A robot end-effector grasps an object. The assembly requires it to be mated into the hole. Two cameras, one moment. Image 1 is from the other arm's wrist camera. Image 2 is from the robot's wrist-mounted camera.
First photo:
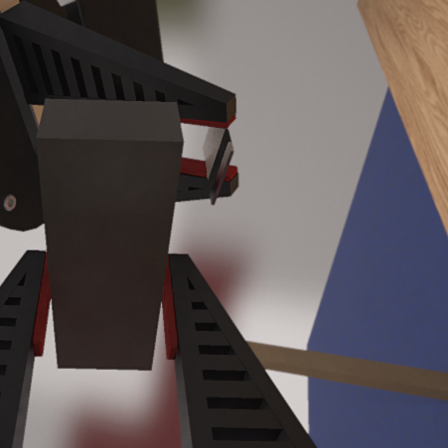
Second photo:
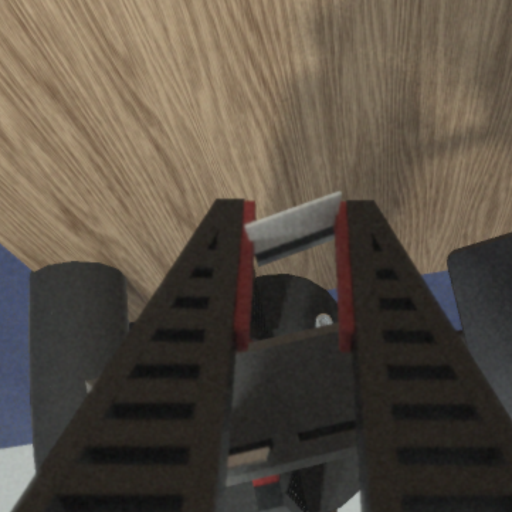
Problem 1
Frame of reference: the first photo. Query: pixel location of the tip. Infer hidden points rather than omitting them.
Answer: (222, 179)

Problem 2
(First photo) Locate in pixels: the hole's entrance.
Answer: (78, 189)

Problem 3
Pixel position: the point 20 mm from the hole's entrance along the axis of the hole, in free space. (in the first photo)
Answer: (83, 142)

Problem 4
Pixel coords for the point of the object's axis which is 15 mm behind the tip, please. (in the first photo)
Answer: (215, 145)

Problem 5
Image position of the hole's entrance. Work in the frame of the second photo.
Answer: (339, 428)

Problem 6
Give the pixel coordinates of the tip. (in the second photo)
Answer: (295, 251)

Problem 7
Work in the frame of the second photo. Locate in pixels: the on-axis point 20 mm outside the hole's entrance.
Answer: (347, 437)

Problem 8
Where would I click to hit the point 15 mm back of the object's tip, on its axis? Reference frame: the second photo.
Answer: (294, 230)

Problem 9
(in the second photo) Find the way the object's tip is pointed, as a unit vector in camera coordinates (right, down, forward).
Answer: [-0.01, 0.19, 0.98]

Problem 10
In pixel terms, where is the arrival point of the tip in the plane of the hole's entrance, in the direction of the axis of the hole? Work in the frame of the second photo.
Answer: (295, 257)

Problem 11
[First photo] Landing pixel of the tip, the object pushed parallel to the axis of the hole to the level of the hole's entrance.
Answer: (226, 195)

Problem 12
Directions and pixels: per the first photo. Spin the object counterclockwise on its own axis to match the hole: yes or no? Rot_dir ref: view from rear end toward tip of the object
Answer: No

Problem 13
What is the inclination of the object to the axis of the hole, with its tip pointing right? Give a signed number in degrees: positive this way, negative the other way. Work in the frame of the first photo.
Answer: -2

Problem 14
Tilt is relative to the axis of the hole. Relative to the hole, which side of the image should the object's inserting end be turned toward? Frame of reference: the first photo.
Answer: Right

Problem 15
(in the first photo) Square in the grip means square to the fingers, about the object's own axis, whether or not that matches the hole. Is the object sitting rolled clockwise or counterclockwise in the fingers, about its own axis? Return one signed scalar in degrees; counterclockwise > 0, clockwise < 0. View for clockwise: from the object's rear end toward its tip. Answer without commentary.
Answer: 21

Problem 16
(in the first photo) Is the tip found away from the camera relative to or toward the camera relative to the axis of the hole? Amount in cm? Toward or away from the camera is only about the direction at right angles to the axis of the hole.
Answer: 0.56 cm away

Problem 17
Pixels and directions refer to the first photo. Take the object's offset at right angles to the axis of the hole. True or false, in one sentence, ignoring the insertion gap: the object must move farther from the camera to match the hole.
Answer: False, it must not move farther from the camera.
